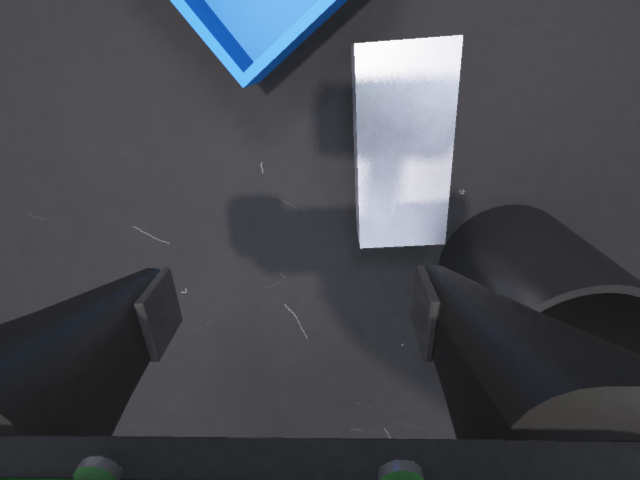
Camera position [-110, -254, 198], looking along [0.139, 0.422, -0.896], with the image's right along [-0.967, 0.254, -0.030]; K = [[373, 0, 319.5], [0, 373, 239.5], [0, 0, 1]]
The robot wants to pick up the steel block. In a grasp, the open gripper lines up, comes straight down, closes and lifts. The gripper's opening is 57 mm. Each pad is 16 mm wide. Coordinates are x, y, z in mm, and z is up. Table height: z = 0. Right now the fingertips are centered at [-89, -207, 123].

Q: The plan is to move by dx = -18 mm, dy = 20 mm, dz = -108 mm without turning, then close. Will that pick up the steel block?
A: No.

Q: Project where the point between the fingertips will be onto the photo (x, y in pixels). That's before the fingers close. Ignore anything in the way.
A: [356, 197]

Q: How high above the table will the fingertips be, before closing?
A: 15 mm

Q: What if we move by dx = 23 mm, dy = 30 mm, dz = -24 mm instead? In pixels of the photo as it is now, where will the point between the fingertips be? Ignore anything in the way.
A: [261, 338]

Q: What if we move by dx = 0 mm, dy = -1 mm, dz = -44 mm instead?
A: [304, 217]
